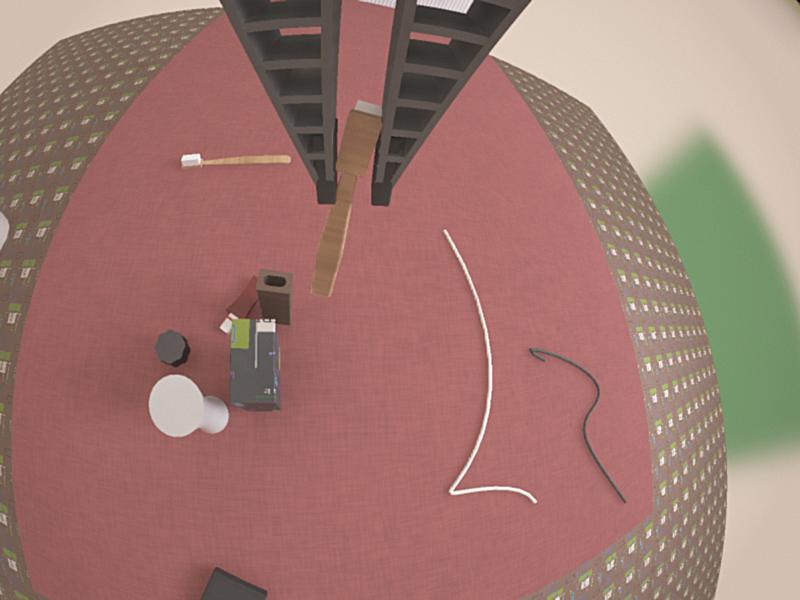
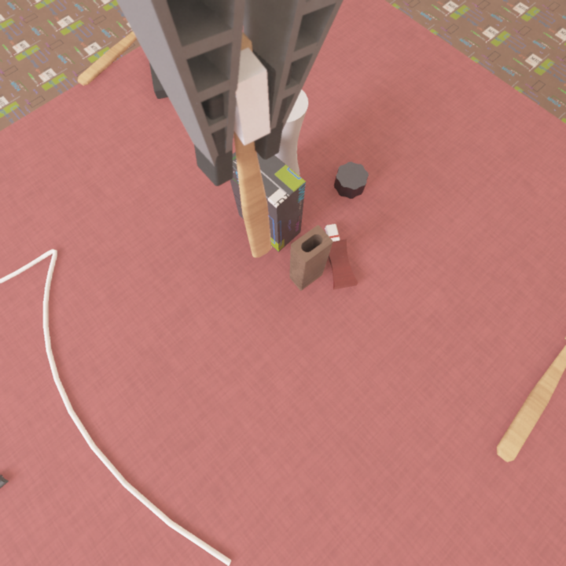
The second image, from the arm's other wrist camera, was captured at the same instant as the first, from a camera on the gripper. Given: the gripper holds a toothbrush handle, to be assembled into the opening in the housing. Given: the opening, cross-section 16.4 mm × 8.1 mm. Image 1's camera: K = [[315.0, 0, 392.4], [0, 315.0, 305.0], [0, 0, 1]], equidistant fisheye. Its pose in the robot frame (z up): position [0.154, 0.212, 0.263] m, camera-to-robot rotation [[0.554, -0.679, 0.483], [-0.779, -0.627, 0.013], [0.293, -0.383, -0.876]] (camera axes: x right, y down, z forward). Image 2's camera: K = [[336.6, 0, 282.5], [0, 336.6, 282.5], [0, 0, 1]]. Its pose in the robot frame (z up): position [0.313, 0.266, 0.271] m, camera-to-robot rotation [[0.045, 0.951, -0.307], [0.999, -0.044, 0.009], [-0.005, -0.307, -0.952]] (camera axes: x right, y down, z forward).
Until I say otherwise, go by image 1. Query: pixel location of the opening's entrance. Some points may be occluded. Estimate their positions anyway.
(274, 281)

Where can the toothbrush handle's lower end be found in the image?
(320, 295)

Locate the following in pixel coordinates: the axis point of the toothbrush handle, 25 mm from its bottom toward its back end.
(324, 277)

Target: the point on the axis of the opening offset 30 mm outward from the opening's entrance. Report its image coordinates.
(273, 258)

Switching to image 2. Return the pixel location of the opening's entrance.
(311, 243)

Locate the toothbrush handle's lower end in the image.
(262, 253)

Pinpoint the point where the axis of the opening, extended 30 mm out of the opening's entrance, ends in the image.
(315, 221)

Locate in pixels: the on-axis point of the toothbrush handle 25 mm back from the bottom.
(259, 235)

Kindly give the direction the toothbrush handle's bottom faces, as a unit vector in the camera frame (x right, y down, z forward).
[0.01, 0.31, 0.95]

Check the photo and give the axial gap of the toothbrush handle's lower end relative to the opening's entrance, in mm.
9.7 mm

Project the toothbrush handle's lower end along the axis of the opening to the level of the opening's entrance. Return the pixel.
(263, 259)

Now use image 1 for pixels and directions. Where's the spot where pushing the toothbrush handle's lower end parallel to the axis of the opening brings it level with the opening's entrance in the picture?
(319, 301)

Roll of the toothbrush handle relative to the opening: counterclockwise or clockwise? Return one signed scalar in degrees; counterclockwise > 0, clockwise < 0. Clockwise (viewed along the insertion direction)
-6.2

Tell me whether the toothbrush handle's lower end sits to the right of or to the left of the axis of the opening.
right

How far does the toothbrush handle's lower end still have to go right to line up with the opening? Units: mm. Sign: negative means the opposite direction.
-31.2

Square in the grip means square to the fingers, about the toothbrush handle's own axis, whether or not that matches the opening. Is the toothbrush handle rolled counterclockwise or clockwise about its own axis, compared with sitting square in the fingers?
clockwise

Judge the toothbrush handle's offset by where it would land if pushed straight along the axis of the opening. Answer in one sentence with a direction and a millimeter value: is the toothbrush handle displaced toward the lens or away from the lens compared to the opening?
It is displaced 13.7 mm toward the lens.

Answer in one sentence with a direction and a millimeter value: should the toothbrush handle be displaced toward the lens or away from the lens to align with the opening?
It should be displaced 13.7 mm away from the lens.

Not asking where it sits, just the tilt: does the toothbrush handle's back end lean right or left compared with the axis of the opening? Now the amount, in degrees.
0.0°

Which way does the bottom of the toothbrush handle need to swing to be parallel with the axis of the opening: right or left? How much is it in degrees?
0.0°

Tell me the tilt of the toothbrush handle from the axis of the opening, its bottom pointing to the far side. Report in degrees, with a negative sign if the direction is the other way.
0.0
